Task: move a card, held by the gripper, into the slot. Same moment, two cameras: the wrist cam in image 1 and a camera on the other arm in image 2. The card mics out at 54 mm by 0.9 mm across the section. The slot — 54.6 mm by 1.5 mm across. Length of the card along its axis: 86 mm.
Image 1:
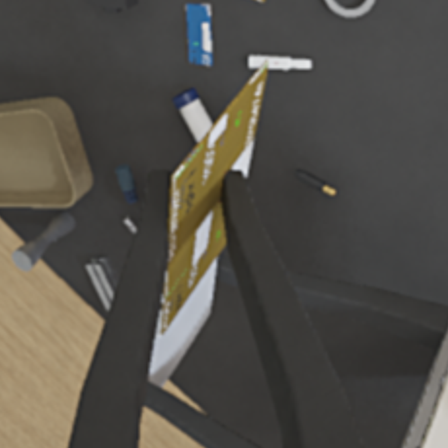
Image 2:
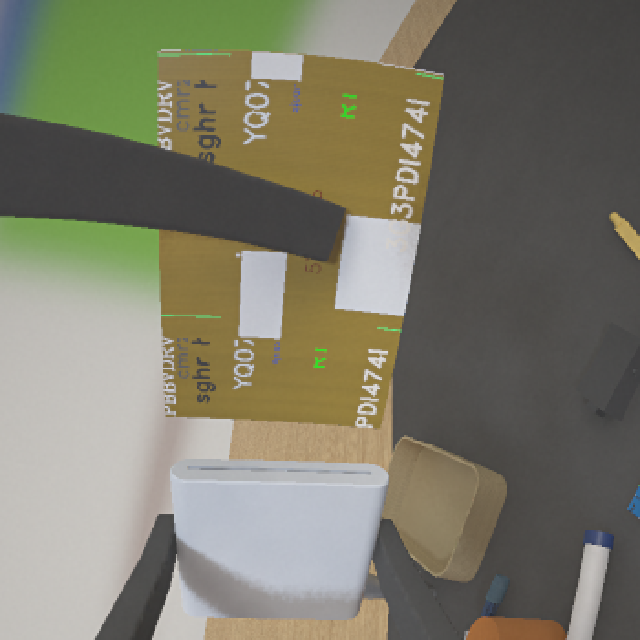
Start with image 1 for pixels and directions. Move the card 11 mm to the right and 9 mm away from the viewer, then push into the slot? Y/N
No. That move goes the wrong way. Swing the card's back end 2 degrees to the left, pivoting on its tip. Shift the card 11 mm to the left and 9 mm away from the viewer. Then push it straight in.

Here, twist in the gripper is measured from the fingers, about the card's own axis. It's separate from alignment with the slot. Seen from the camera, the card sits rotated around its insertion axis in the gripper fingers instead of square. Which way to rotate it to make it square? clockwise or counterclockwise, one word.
counterclockwise

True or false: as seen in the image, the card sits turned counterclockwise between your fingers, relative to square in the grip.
False

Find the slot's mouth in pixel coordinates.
(172, 290)

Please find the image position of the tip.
(199, 280)

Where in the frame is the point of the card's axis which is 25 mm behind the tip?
(206, 242)

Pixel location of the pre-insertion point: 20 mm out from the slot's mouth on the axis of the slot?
(172, 264)

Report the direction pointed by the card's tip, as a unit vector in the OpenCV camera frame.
[-0.02, 0.63, 0.78]

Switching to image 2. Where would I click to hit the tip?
(273, 420)

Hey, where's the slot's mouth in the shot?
(280, 469)

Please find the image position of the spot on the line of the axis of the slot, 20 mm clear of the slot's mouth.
(284, 410)

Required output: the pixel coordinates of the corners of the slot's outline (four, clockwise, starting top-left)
(190, 466), (369, 471), (369, 474), (190, 469)

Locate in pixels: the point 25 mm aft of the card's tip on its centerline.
(281, 329)

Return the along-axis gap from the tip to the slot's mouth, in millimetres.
25

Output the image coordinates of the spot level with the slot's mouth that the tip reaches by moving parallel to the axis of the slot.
(269, 498)

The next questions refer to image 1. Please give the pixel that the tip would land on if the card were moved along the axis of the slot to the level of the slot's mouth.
(197, 311)

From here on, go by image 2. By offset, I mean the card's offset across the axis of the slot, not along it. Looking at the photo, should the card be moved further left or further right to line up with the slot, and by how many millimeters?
Further right, 3 mm
